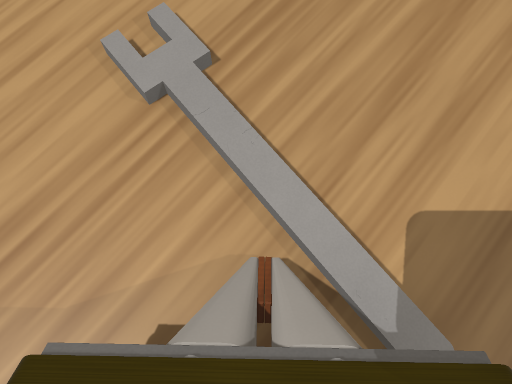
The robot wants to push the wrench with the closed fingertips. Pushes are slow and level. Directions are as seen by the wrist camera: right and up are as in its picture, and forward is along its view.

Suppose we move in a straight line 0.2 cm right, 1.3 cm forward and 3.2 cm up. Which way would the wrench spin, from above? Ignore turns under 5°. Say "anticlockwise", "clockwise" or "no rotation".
anticlockwise
